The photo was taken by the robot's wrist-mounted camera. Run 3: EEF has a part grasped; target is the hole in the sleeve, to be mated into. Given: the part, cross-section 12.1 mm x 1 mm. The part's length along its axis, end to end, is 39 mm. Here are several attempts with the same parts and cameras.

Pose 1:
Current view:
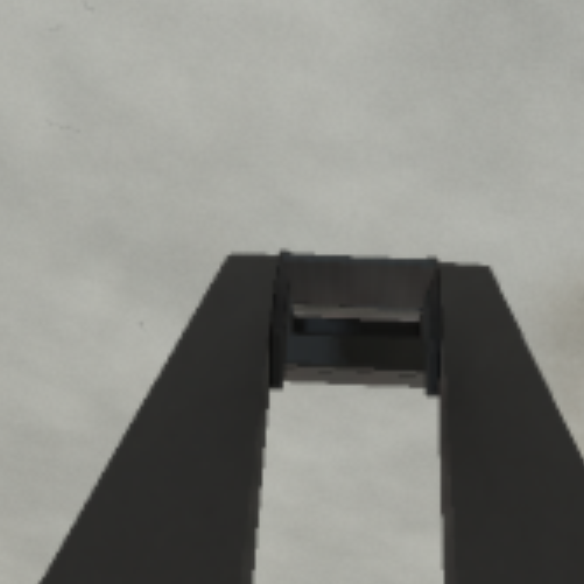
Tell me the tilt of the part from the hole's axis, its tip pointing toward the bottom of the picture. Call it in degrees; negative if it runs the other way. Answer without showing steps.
0
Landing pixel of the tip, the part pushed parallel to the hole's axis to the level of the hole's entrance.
(356,325)

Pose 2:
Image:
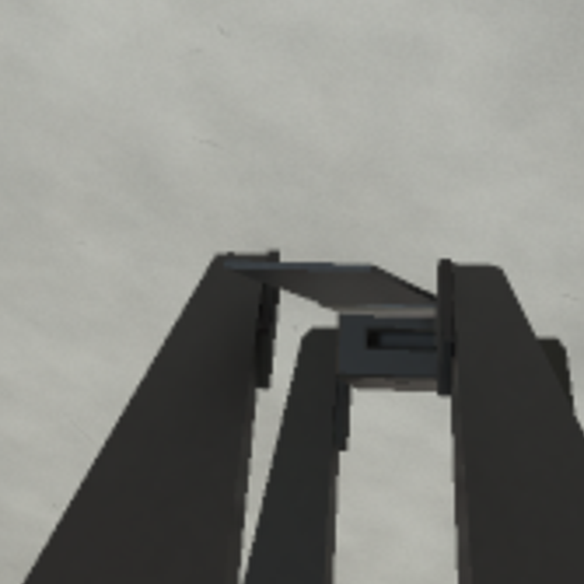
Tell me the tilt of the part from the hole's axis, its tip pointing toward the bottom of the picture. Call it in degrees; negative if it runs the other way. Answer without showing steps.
-1
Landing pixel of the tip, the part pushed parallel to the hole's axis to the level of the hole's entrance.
(426,337)

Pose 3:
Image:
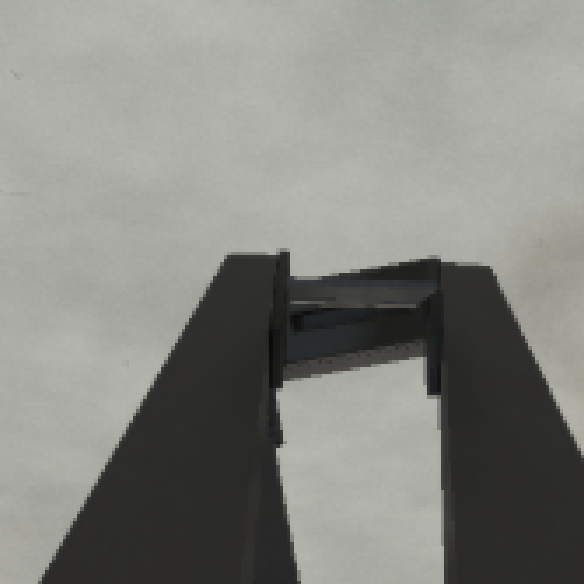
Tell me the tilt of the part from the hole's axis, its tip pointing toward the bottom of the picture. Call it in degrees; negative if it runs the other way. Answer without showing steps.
-4
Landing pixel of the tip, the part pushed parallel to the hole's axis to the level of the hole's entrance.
(353,327)

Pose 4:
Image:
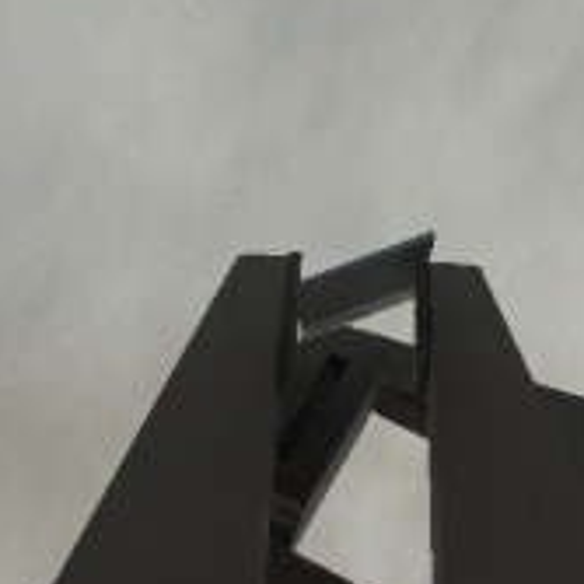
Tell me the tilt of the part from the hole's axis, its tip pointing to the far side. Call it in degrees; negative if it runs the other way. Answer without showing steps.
19
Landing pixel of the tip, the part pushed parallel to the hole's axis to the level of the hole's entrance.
(352,337)

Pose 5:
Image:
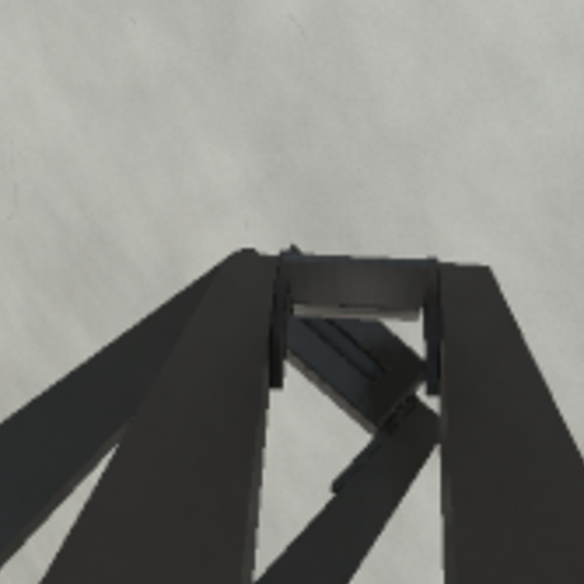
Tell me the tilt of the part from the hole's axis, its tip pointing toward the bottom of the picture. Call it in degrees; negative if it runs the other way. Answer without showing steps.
0
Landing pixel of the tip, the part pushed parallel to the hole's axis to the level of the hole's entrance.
(356,333)

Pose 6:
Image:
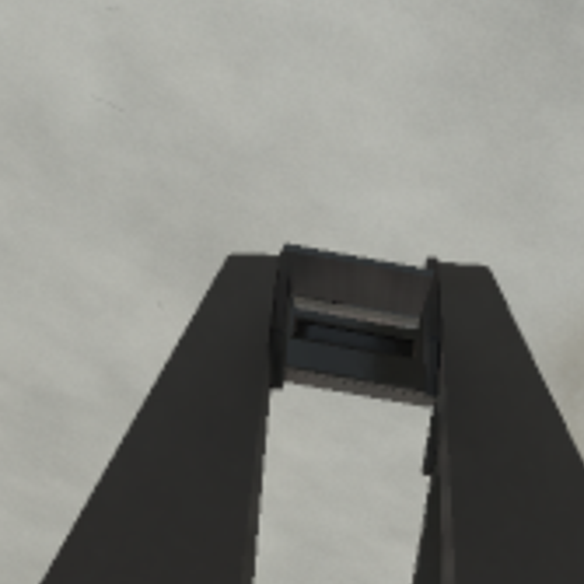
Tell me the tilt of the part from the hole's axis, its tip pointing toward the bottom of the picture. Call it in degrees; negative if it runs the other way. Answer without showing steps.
0
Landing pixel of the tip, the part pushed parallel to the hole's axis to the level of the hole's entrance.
(356,334)

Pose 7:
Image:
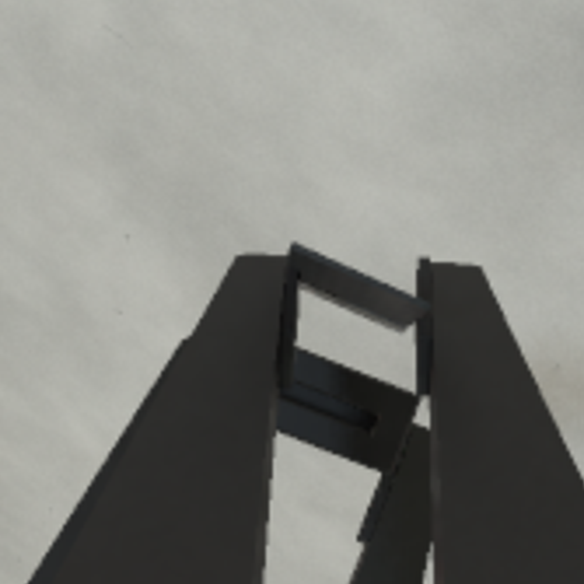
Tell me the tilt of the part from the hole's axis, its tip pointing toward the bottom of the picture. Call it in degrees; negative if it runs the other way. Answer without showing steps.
0
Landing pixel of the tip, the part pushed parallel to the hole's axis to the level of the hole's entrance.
(343,310)
